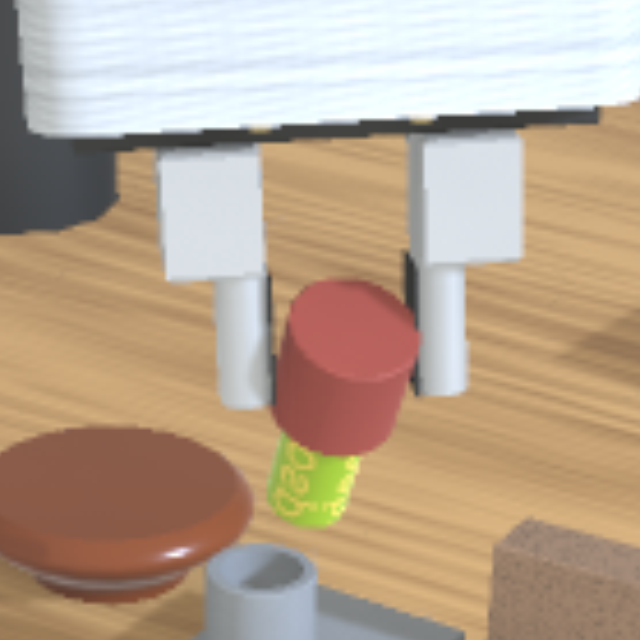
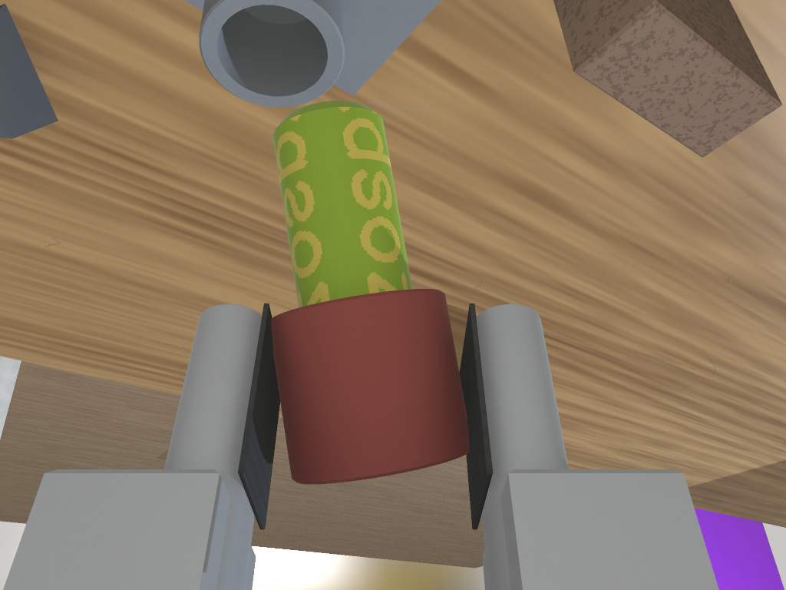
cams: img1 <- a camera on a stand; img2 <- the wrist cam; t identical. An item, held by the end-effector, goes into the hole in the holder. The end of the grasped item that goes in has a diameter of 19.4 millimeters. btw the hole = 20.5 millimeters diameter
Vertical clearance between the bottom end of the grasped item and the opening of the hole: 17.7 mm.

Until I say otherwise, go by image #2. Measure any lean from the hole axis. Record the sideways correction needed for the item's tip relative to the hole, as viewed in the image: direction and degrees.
Right, 11°
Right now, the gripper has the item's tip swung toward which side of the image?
Left
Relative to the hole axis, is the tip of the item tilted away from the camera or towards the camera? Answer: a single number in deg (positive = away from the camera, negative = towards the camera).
-23
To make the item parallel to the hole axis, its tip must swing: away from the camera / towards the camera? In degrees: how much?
Away, 23°
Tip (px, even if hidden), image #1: (304, 501)
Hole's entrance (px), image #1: (261, 568)
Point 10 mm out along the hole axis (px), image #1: (261, 531)
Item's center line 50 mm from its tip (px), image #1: (346, 356)
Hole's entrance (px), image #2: (272, 53)
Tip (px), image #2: (326, 120)
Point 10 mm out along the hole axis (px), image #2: (270, 90)
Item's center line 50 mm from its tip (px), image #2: (373, 406)
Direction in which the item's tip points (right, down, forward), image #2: [-0.17, -0.98, 0.12]
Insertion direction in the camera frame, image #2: [-0.04, -0.85, 0.52]
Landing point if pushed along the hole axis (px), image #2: (326, 53)
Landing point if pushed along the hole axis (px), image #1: (302, 568)
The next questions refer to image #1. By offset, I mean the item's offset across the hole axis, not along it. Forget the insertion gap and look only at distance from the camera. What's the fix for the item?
Move it toward the camera.
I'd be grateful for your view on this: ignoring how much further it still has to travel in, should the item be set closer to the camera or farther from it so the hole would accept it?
closer
